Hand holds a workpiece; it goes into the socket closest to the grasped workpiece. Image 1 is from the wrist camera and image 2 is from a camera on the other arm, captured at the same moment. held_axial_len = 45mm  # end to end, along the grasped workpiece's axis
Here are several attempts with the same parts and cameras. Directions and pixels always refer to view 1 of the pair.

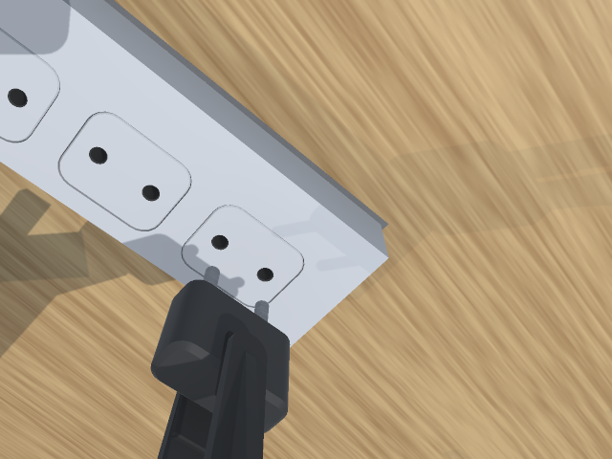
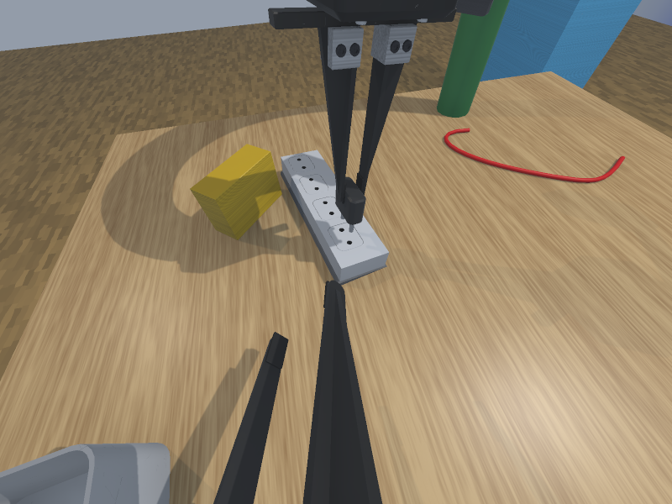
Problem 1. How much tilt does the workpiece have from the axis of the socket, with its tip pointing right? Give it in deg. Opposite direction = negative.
0

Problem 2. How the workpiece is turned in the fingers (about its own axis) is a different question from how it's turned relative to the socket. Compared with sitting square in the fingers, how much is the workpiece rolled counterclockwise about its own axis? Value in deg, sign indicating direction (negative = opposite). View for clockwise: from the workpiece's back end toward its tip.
0

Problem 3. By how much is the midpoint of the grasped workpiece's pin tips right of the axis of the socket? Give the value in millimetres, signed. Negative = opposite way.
0

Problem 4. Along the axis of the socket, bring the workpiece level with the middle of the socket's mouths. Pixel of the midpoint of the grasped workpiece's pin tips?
[242, 258]

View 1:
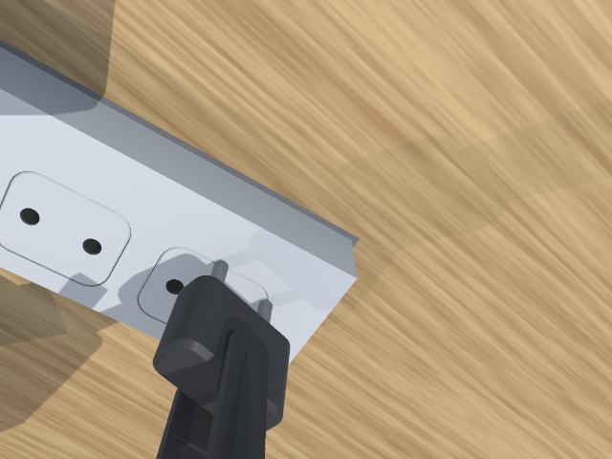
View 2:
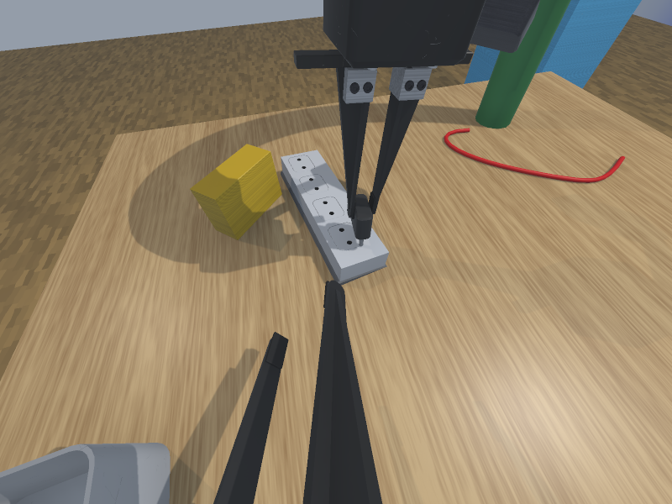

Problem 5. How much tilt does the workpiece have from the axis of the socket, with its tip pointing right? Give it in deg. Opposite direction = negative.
3

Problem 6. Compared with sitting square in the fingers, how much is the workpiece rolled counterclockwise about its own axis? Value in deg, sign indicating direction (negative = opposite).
-7

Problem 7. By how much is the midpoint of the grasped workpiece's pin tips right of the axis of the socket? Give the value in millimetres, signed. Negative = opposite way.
11

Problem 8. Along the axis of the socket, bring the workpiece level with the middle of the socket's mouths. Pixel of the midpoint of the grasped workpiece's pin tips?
[244, 284]

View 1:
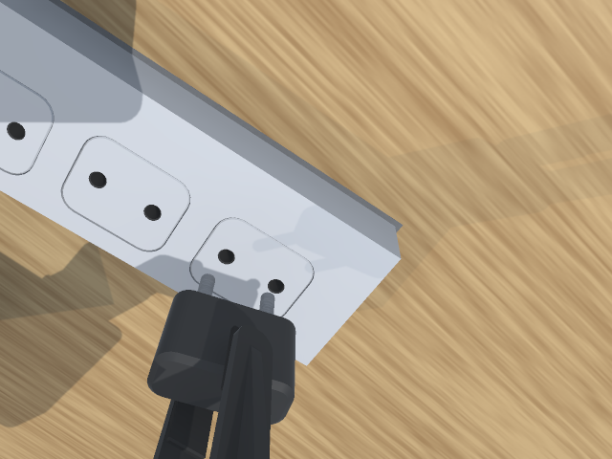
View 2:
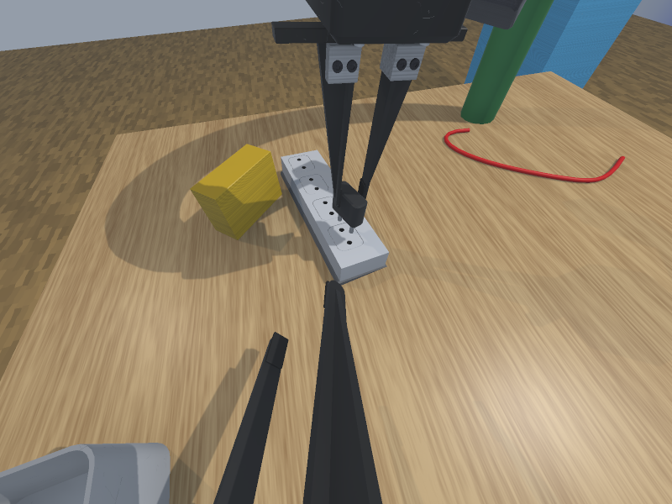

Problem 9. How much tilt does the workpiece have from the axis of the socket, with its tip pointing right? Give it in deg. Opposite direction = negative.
-4

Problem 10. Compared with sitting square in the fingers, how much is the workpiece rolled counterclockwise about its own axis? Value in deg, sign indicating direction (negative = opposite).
20

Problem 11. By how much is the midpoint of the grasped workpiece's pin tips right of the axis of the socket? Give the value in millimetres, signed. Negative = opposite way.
-3

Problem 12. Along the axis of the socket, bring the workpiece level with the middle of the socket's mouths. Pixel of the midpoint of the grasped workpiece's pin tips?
[244, 267]

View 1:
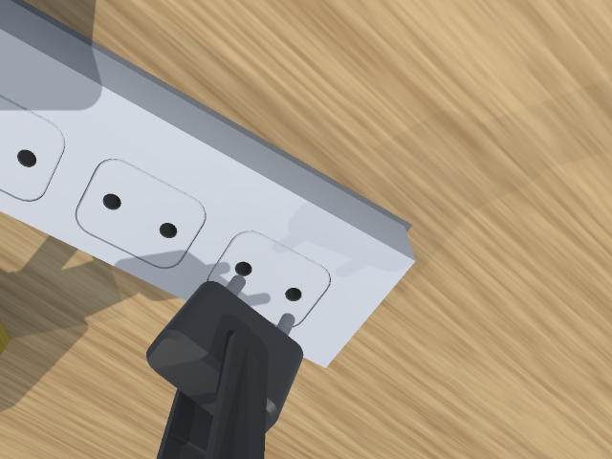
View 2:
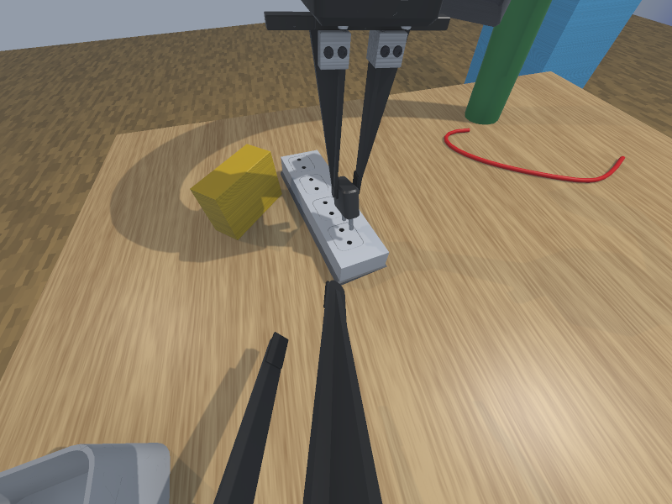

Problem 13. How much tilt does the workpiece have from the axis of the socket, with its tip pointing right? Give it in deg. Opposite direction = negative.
14

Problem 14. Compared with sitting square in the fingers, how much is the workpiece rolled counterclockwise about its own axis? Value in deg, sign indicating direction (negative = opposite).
5

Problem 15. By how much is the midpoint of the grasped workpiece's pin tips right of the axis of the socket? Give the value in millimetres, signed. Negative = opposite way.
-1

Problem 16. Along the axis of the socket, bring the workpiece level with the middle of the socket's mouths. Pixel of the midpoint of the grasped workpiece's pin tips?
[266, 274]

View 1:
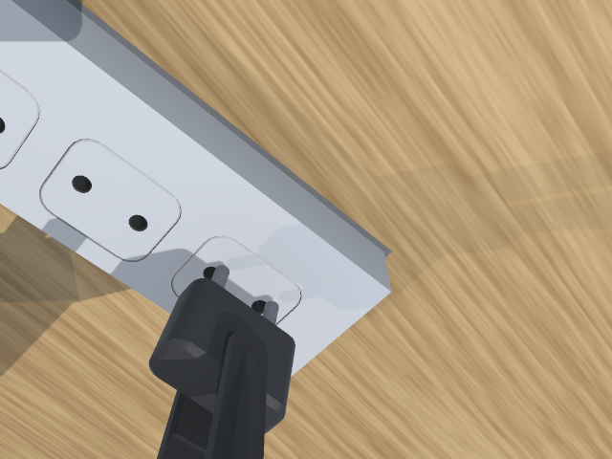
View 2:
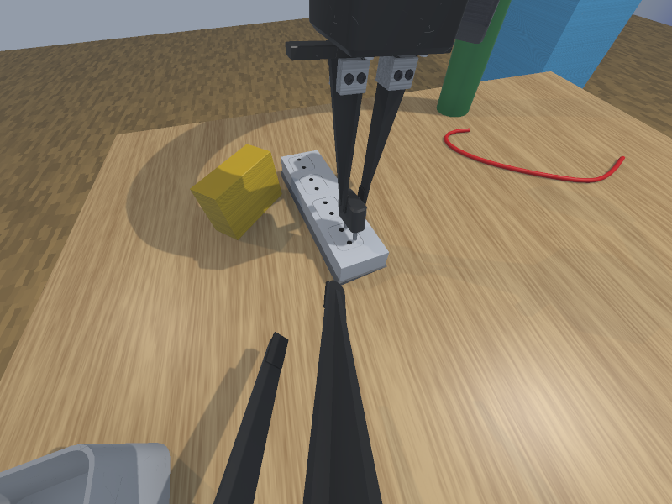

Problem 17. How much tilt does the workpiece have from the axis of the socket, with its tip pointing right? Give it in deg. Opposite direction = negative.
4

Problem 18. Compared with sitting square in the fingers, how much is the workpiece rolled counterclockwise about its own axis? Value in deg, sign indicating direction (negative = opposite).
1

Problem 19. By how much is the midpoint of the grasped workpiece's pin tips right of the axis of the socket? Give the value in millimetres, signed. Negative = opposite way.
3

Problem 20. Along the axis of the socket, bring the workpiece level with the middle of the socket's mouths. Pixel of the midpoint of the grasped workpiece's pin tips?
[248, 282]

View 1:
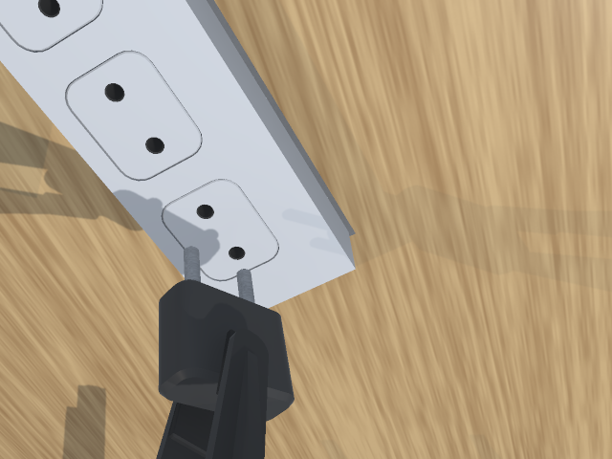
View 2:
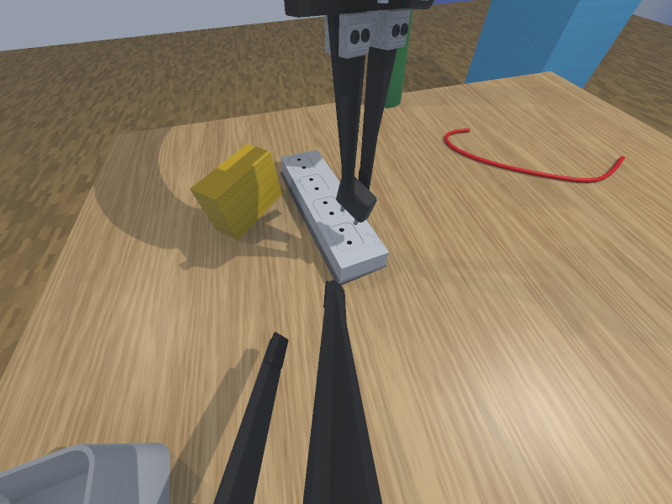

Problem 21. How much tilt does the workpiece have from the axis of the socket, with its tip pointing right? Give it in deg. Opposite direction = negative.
-9

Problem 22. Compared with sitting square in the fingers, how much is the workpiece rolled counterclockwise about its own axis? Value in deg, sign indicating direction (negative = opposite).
1

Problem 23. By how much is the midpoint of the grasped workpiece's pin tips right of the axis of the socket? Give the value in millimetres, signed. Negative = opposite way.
0

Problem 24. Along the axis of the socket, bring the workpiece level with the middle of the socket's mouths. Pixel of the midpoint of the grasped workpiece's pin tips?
[223, 219]
